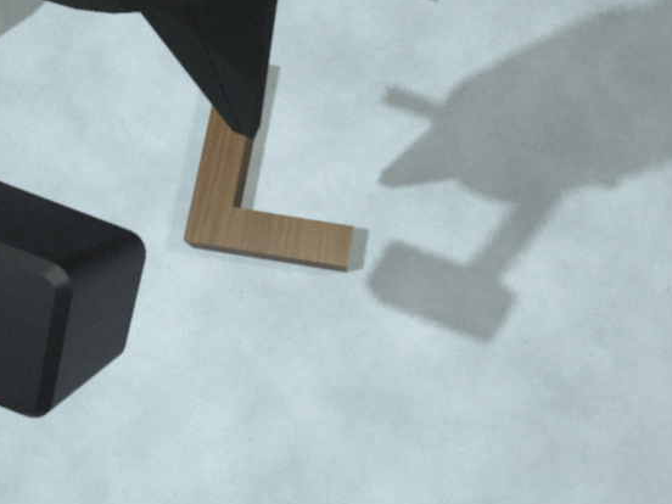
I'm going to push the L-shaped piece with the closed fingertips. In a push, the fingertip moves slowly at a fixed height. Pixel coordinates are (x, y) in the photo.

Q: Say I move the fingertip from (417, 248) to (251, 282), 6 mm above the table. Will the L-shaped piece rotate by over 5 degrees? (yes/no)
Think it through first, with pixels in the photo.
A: In the photo, it goes mostly left.
The center of mass is at (250, 184).
The push's line passes below the center of mass.
Pushing left, below the center of mass, turns it clockwise.
Answer: yes
